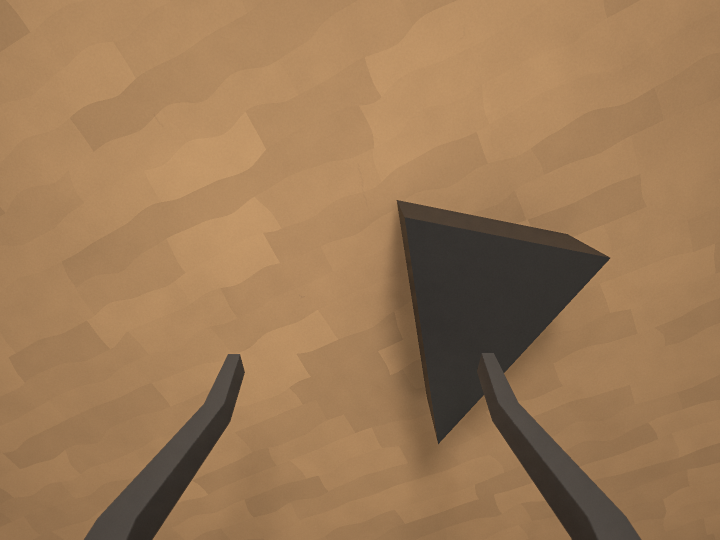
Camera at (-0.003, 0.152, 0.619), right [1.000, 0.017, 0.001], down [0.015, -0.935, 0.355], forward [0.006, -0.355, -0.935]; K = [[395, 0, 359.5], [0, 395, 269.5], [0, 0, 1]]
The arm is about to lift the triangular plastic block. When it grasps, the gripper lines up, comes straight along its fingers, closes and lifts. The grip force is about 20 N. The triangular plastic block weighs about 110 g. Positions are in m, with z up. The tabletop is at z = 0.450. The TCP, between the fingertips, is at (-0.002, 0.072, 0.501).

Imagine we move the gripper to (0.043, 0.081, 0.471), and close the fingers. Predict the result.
It's held firmly, and lifts cleanly.

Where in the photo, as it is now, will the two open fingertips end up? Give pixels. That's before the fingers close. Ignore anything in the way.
(369, 306) and (569, 305)

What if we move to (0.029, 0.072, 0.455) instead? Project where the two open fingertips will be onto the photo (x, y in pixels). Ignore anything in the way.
(336, 306) and (517, 306)

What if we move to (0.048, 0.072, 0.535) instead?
(389, 437) and (695, 436)

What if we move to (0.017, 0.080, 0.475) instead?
(304, 311) and (508, 310)

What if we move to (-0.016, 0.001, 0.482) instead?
(237, 470) and (417, 469)

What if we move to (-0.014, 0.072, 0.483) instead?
(223, 336) and (434, 335)

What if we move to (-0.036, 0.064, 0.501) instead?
(148, 381) and (380, 380)
